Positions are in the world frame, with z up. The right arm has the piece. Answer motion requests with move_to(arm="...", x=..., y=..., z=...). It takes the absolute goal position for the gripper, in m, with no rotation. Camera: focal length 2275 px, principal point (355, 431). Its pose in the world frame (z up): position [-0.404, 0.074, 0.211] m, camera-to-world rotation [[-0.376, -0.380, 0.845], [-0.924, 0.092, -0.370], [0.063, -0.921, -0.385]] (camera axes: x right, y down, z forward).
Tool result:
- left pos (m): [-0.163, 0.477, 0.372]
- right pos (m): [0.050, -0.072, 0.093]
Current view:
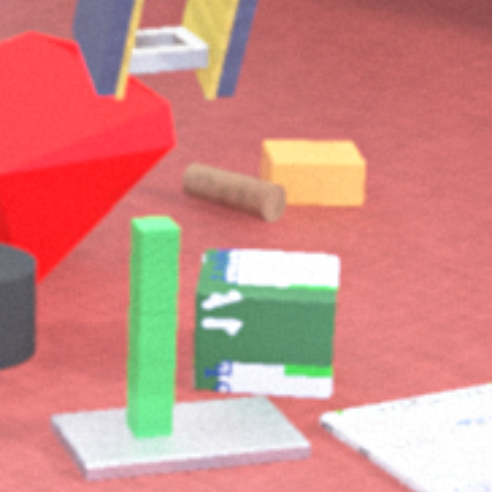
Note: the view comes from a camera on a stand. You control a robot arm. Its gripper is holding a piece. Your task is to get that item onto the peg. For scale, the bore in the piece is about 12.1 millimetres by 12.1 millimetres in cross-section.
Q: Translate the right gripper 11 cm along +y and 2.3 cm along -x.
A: move_to(arm="right", x=0.027, y=0.038, z=0.093)
